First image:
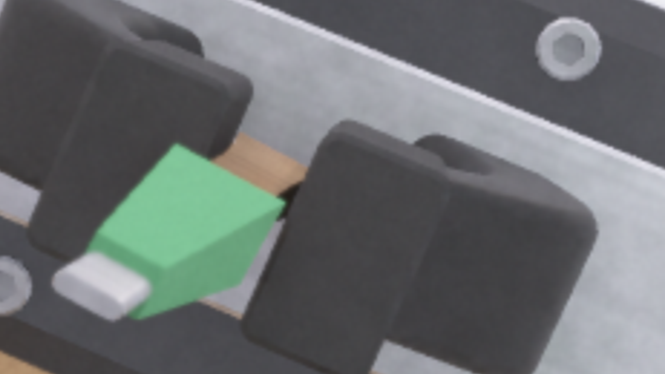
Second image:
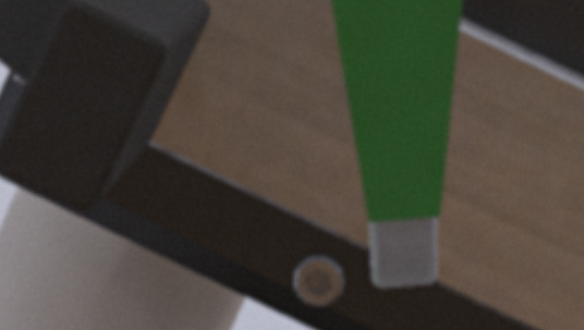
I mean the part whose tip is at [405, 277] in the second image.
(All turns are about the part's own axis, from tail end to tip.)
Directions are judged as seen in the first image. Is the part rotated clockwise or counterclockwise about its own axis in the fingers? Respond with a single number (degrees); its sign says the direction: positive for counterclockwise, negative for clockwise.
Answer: -5

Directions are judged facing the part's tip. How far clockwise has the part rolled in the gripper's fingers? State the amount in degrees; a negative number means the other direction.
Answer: 5

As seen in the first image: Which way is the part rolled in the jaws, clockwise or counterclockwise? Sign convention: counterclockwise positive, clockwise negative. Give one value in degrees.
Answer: -5

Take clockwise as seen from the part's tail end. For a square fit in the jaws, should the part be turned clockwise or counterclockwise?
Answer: Clockwise
